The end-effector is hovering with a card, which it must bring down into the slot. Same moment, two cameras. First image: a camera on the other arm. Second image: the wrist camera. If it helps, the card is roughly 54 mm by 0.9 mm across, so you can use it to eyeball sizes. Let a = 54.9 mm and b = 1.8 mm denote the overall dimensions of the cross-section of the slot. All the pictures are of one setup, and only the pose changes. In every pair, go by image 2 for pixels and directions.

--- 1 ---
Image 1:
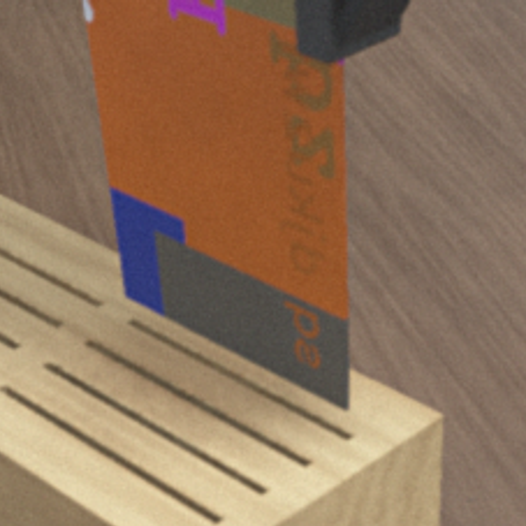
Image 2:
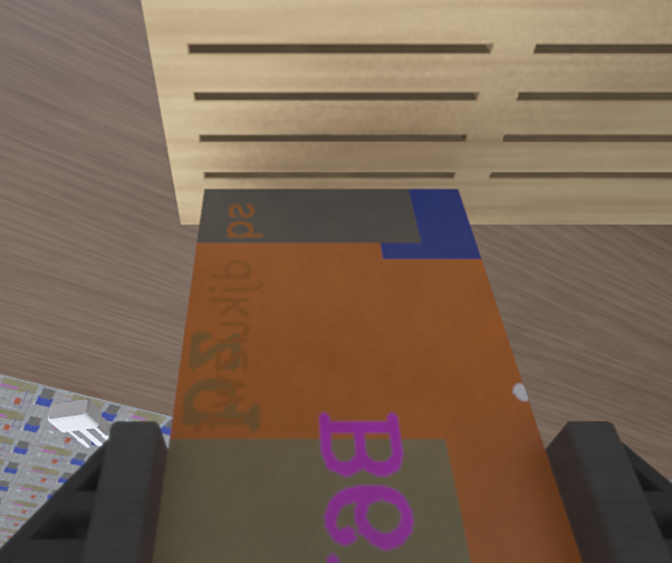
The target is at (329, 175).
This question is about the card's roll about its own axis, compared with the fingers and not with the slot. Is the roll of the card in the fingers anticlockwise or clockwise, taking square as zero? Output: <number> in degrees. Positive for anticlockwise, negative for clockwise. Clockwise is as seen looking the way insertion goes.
0
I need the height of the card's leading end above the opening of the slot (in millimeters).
4.7 mm

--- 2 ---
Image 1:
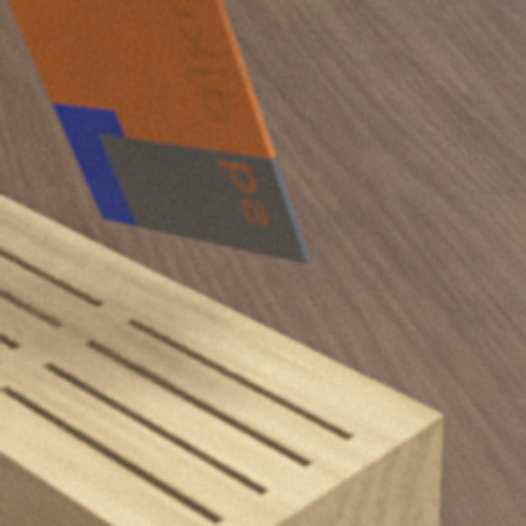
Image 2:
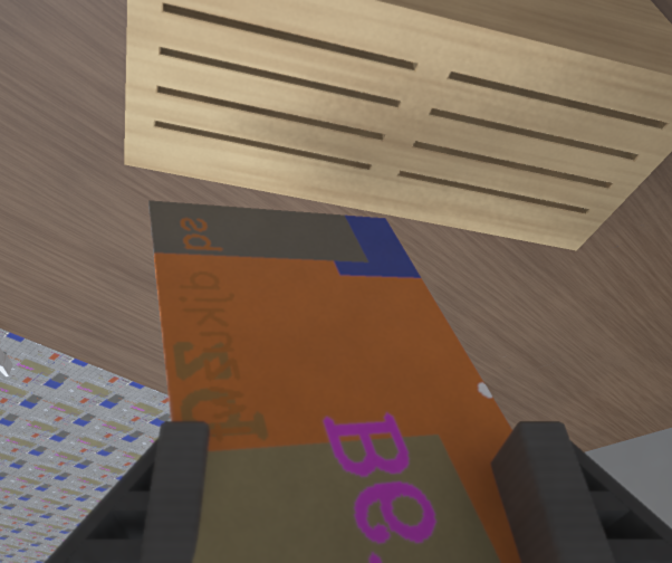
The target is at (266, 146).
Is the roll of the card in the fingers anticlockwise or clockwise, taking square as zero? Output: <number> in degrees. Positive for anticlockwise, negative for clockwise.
-15
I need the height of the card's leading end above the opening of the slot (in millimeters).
25.0 mm

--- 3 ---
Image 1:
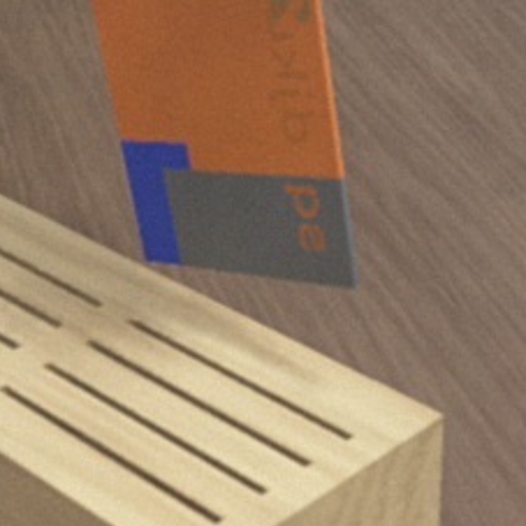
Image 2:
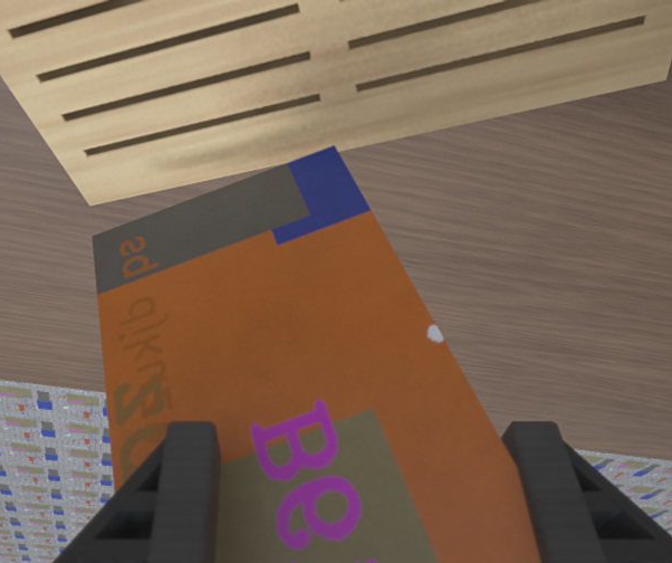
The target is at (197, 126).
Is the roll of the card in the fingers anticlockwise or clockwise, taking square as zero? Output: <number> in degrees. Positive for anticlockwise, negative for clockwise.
13
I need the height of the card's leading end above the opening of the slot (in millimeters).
15.3 mm

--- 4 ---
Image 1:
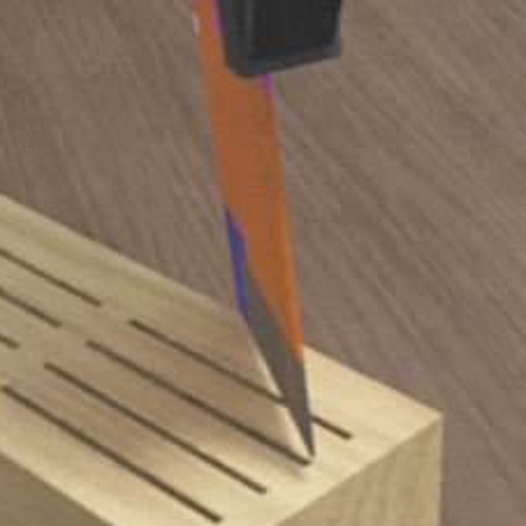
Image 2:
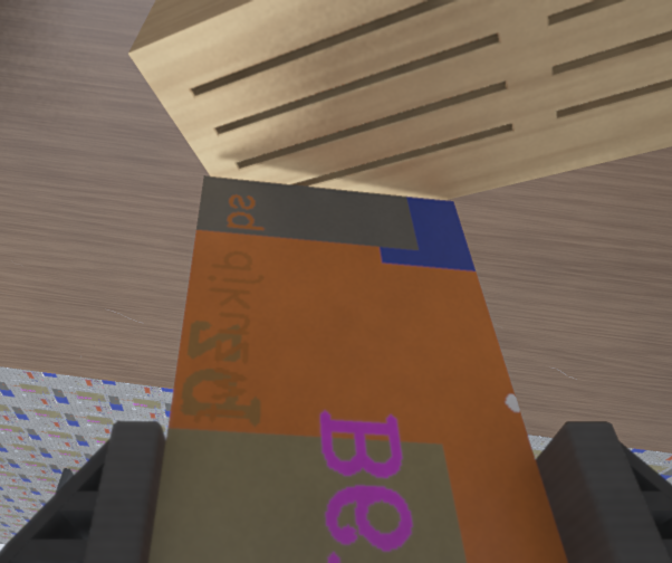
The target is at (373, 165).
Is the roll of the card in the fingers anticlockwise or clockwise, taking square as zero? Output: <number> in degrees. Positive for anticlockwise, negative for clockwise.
-7
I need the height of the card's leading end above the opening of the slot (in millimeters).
3.3 mm
